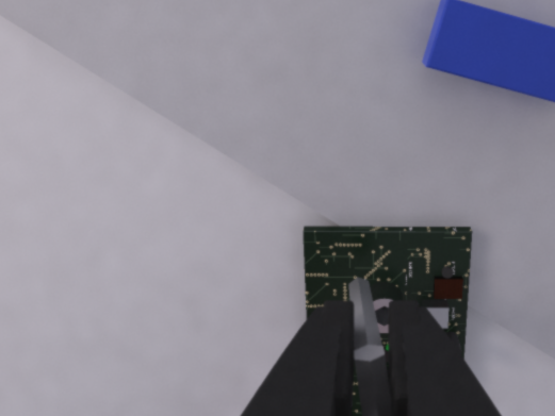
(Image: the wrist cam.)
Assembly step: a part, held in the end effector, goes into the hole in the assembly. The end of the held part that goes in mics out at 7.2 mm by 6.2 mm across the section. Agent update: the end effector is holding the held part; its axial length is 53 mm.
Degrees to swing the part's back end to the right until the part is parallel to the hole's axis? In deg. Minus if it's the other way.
-4
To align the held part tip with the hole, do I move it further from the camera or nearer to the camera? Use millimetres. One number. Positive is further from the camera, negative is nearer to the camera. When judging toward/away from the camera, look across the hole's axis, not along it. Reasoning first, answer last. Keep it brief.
Leading end at (359, 287), hole at (384, 316)
Gap along the axis ≈ 3.1 mm
Pushed straight in, it lands at (359, 282)
Its miss has a component of 33.9 px nearer to the camera
Scale that way ≈ 2.73 px/mm
Offset = 33.9 / 2.73 = 12.4 mm
Final answer: +12.4
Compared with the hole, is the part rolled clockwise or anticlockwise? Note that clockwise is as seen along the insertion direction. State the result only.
Anticlockwise
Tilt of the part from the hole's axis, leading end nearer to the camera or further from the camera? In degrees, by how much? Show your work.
If it were straight, the part would be seen about 33° from end-on
It's seen about 19° from end-on
Its back end leans 33 - 19 = 14° nearer to the camera, so its leading end points further from the camera
Final answer: 14° further
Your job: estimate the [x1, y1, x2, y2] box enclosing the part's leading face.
[350, 278, 368, 297]
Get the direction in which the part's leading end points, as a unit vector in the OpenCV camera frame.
[-0.07, -0.02, 1.00]
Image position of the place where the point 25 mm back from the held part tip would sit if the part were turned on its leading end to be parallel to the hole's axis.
(356, 343)
